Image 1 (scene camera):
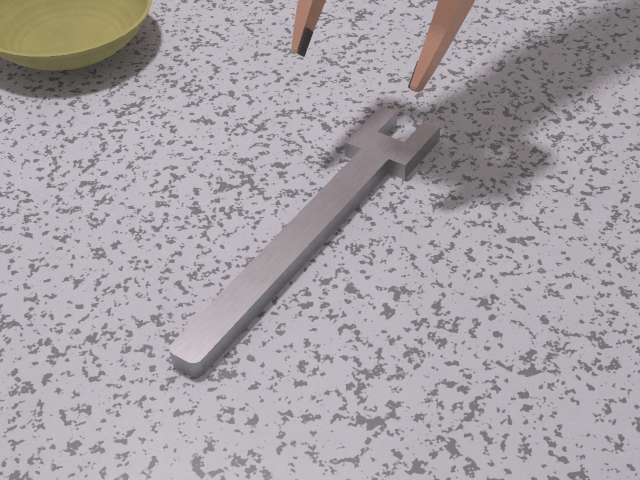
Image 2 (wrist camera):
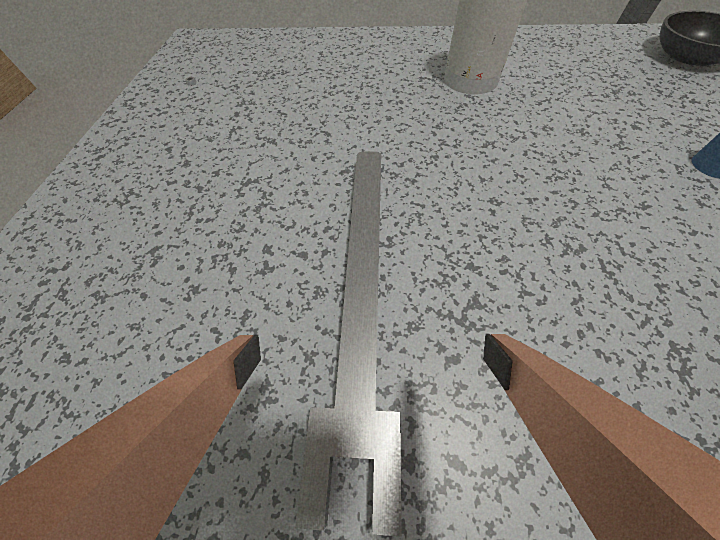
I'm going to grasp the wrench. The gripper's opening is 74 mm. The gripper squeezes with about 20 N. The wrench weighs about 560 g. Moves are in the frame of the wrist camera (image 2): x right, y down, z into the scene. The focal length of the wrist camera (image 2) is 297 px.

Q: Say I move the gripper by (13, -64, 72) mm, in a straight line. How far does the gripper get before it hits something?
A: All the way

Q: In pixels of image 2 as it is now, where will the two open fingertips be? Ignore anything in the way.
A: (323, 203) and (453, 200)

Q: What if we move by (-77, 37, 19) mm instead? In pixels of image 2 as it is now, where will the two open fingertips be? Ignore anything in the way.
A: (83, 427) and (267, 428)

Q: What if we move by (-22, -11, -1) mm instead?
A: (192, 313) and (417, 312)

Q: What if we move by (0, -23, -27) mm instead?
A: (222, 282) and (532, 279)

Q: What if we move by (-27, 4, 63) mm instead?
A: (249, 324) and (385, 323)
